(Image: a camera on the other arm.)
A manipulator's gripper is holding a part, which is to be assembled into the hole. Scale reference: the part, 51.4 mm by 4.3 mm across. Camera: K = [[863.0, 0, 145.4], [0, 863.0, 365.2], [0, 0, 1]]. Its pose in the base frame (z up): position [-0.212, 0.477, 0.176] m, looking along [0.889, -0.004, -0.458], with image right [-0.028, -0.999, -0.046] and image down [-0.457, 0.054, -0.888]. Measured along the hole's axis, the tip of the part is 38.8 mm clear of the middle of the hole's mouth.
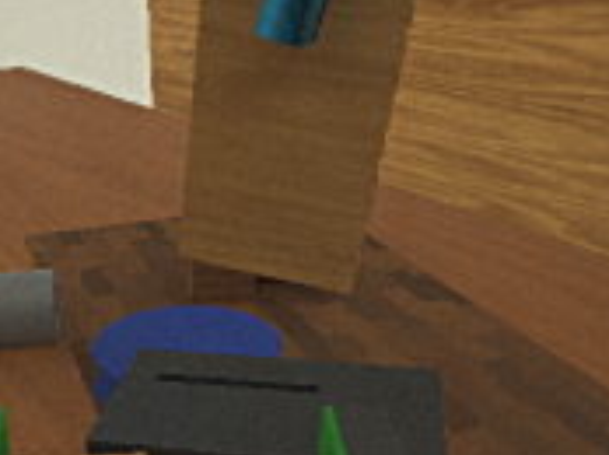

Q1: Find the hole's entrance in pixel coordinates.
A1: [234, 382]
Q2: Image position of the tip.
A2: [264, 272]
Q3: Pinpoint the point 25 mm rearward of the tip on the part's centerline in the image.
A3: [276, 192]
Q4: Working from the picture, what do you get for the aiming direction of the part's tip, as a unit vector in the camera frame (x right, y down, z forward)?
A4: [-0.05, 0.82, 0.57]
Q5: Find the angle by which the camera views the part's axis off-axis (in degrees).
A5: 62
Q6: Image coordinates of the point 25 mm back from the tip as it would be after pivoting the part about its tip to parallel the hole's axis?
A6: [265, 188]
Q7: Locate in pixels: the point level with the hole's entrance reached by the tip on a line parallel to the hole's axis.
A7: [262, 388]
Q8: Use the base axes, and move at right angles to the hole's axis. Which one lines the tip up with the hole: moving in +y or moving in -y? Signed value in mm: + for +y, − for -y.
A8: 8.0
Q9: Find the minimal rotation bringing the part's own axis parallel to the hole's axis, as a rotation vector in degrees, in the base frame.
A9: [-5, 8, 0]
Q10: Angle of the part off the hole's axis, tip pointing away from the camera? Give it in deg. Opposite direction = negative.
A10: 7
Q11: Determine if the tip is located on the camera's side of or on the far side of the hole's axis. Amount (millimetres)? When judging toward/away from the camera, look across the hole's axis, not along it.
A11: Hard to tell from this view: somewhere between 7.0 mm to the camera's side and 3.0 mm to the far side. A closer look or another angle would help.
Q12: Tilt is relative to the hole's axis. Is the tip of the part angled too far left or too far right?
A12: Too far left
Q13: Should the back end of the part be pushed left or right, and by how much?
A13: Left, 6°
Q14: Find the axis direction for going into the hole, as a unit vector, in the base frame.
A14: [0.00, 0.00, -1.00]
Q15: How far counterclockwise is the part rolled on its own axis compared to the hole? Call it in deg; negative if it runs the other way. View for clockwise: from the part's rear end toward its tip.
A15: -7
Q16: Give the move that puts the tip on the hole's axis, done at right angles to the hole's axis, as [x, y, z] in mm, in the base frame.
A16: [5.3, 8.0, 0.0]
